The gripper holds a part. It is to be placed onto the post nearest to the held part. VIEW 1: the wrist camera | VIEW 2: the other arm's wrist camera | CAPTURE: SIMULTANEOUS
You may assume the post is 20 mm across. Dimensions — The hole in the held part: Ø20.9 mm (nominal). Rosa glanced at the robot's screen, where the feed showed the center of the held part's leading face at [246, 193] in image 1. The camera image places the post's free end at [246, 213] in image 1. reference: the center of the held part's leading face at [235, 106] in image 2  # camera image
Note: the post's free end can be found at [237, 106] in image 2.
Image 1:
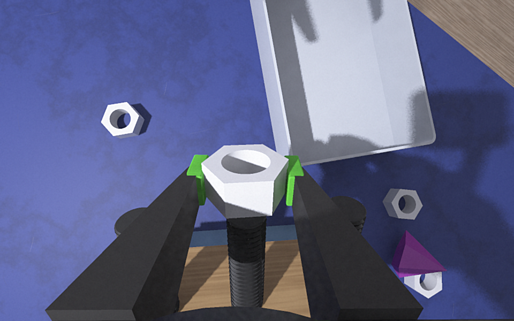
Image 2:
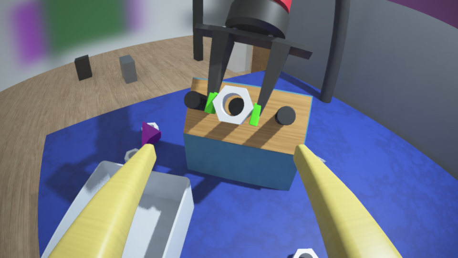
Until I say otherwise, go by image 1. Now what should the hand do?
It's lined up and straight, so slide it straight on.
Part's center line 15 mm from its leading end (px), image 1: [245, 165]
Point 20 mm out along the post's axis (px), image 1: [246, 177]
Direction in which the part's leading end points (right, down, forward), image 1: [-0.01, 0.87, 0.48]
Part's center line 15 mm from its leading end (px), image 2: [232, 104]
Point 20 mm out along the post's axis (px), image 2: [234, 105]
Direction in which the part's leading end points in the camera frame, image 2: [0.19, -0.03, 0.98]
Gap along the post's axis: 11.5 mm
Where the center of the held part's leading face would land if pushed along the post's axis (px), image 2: [237, 106]
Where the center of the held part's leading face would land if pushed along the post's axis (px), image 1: [246, 213]
